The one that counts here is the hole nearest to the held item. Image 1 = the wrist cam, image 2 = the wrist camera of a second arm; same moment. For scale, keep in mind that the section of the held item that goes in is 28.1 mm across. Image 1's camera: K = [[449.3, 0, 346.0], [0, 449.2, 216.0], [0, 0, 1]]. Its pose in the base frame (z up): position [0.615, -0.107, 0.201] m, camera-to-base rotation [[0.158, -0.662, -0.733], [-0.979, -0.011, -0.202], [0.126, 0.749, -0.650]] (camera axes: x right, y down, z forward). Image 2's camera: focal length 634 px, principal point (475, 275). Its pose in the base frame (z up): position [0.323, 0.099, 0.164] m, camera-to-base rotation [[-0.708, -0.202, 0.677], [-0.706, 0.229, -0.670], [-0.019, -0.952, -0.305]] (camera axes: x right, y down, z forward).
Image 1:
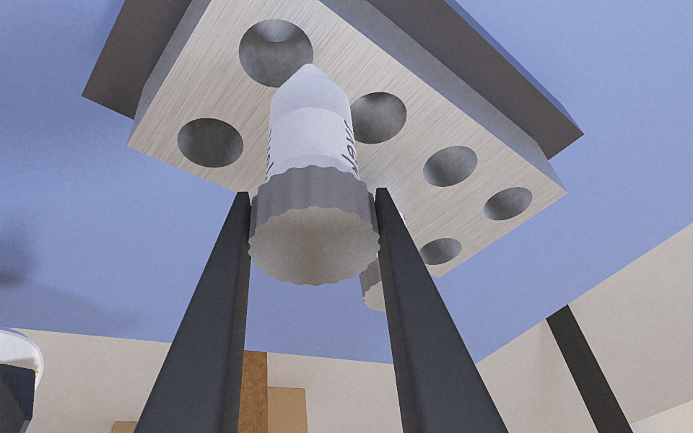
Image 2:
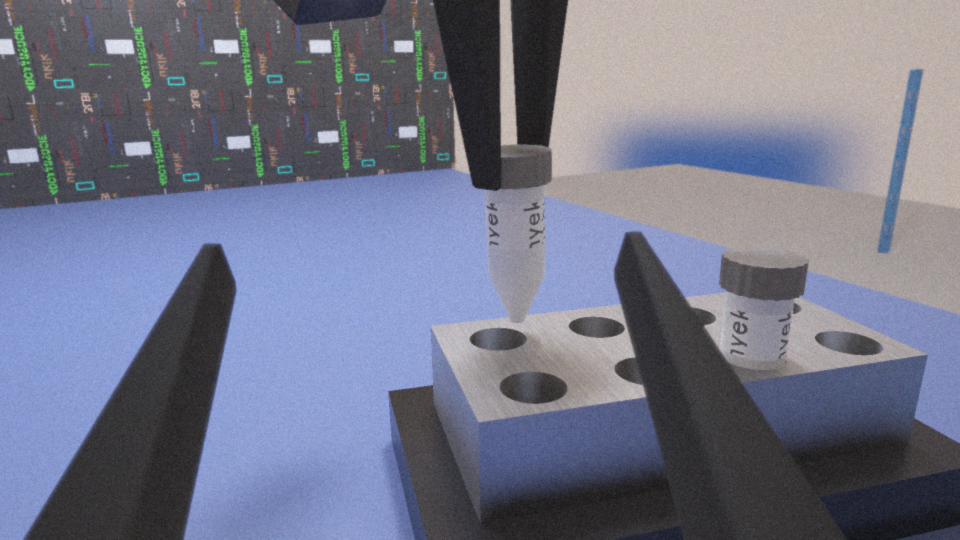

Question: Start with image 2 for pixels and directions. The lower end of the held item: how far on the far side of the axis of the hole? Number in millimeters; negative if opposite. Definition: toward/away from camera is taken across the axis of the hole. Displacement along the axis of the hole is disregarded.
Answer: 7.9
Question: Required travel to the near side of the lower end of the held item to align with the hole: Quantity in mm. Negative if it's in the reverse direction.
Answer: 7.9
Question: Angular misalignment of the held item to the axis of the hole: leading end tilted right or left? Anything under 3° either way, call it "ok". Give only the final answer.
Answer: ok
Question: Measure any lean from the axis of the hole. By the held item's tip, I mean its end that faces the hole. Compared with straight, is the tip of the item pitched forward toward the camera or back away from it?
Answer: The tip is pitched back away from the camera.
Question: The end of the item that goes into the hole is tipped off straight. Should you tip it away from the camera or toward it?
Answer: toward
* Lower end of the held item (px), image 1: (309, 71)
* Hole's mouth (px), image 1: (276, 55)
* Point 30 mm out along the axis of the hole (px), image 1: (278, 100)
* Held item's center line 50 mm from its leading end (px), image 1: (312, 158)
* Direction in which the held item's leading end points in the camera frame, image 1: [-0.07, -0.76, 0.65]
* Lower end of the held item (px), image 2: (517, 320)
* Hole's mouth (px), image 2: (498, 338)
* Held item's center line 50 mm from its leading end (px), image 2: (515, 226)
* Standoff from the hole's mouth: 6.7 mm
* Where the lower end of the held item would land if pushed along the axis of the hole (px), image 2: (517, 332)
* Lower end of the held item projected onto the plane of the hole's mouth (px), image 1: (308, 62)
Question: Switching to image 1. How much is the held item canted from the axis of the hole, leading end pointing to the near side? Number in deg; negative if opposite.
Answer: 0
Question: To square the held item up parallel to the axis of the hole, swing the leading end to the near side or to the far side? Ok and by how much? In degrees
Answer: 0°
